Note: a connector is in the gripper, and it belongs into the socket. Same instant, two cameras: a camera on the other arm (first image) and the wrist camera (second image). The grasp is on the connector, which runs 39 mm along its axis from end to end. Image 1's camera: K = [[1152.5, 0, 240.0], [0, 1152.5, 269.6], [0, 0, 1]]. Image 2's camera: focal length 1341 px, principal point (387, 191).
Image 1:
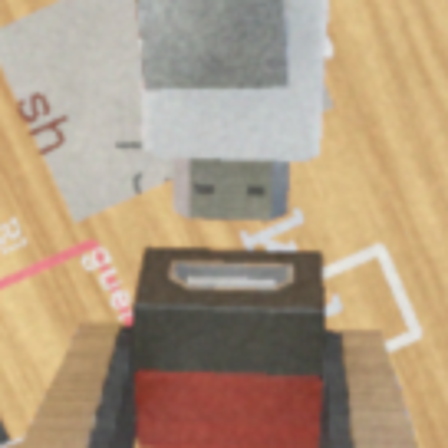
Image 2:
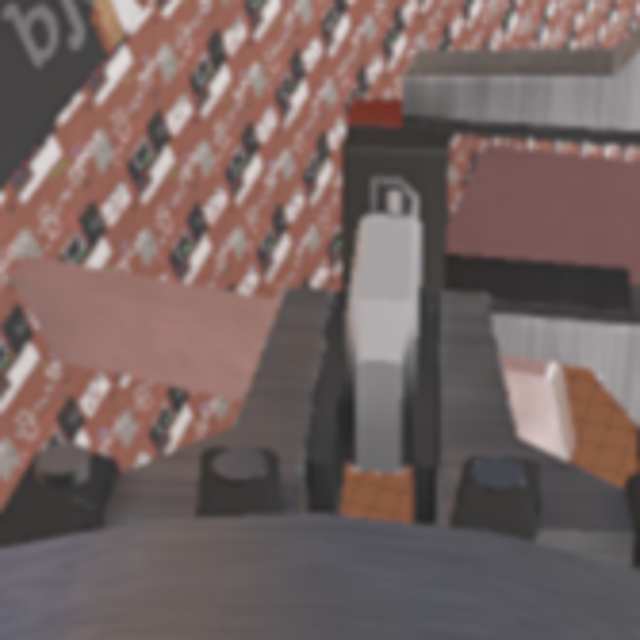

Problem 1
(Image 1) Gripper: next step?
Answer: It's lined up and straight, so push it straight in.
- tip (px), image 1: (230, 212)
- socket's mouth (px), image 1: (231, 276)
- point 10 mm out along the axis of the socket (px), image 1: (232, 207)
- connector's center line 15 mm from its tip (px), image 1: (232, 99)
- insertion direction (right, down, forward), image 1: [-0.01, 0.84, 0.54]
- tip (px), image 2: (391, 262)
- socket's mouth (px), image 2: (393, 233)
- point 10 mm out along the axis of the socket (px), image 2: (391, 263)
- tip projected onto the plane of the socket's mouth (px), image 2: (393, 234)
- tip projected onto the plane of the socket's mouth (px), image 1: (230, 276)
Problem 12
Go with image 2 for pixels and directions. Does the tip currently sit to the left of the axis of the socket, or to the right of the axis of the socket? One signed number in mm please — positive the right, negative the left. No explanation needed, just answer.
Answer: 0.0
